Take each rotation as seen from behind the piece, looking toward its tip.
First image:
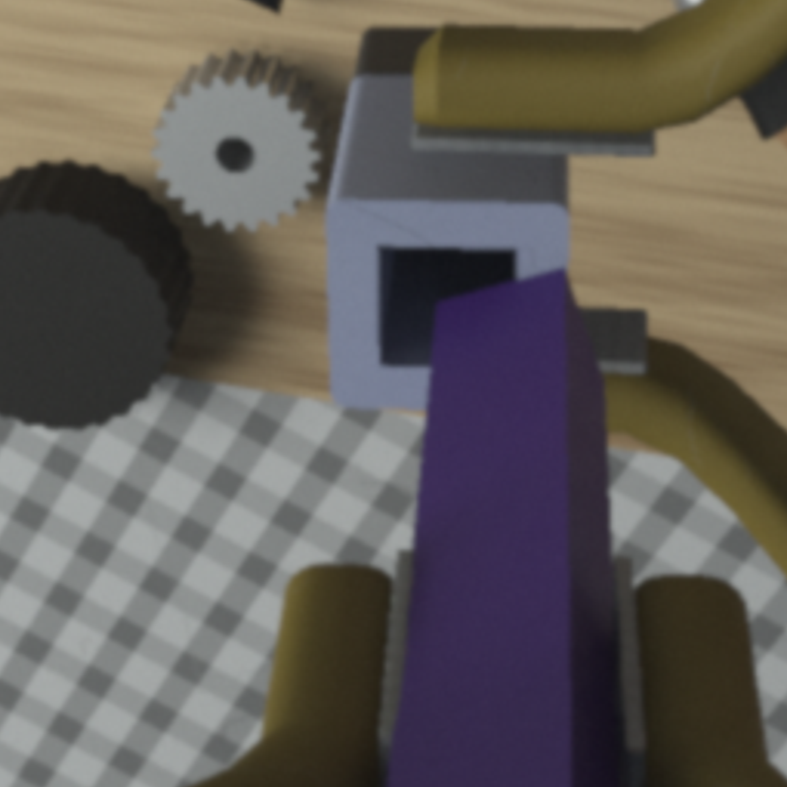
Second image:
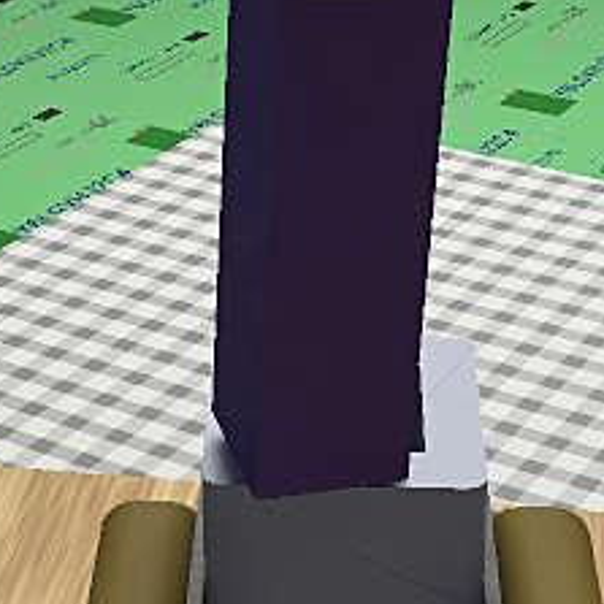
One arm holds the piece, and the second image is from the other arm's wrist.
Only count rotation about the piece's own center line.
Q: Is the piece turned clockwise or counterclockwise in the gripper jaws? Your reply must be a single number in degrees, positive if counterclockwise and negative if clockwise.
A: +19
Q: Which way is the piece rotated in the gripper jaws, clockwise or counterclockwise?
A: Counterclockwise
